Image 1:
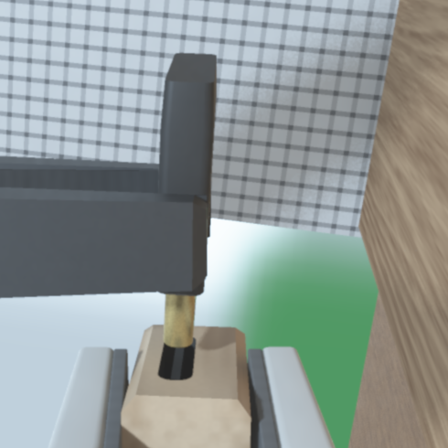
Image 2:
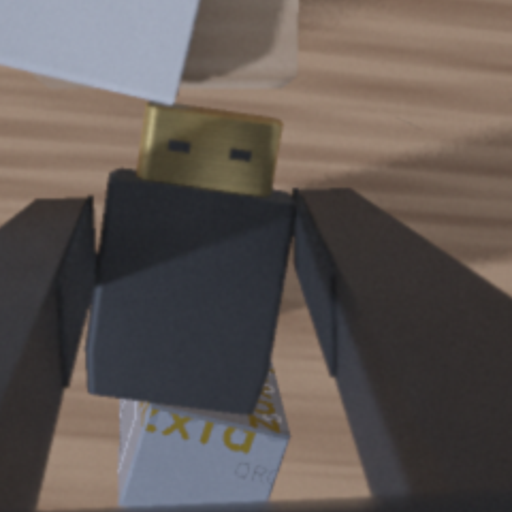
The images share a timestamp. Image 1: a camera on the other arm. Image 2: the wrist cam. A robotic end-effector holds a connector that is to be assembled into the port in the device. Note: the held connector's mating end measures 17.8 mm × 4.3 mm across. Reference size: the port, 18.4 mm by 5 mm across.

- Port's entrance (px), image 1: [177, 356]
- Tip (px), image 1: [180, 320]
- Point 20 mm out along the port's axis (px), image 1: [179, 225]
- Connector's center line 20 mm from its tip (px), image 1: [186, 198]
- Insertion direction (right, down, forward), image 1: [0.00, 0.98, 0.22]
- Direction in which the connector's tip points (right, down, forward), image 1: [-0.02, 0.93, 0.36]
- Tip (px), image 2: [215, 111]
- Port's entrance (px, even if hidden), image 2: [169, 83]
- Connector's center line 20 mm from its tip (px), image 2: [192, 259]
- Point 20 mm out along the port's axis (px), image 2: [170, 236]
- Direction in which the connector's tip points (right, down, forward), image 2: [0.15, -0.96, -0.22]
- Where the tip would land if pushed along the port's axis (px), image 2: [215, 83]
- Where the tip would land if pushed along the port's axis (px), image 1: [180, 342]
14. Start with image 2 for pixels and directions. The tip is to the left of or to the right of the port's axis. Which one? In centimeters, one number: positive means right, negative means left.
0.58
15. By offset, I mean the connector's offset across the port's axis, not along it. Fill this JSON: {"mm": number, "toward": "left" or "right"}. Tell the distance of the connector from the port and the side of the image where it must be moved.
{"mm": 5.8, "toward": "left"}
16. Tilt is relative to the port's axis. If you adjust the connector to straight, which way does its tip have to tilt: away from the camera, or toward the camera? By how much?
Away from the camera, 2.2 degrees
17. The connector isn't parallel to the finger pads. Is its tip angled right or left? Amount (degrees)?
10.4° right
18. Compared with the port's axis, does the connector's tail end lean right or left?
Left
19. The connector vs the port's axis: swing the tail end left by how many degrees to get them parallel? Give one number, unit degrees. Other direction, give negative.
-8.4
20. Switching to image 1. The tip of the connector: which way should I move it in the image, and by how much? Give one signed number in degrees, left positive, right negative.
-1.8°
